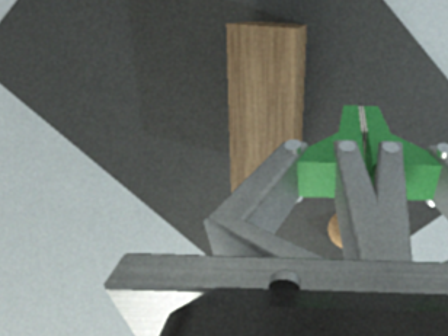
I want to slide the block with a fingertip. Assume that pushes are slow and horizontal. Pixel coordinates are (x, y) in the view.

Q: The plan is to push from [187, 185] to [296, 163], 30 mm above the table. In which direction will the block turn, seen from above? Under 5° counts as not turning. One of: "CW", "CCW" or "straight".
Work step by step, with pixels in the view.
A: In the view, it goes mostly right.
The center of mass is at [271, 107].
The push's line passes below the center of mass.
Pushing right, below the center of mass, turns it counterclockwise.
Answer: CCW
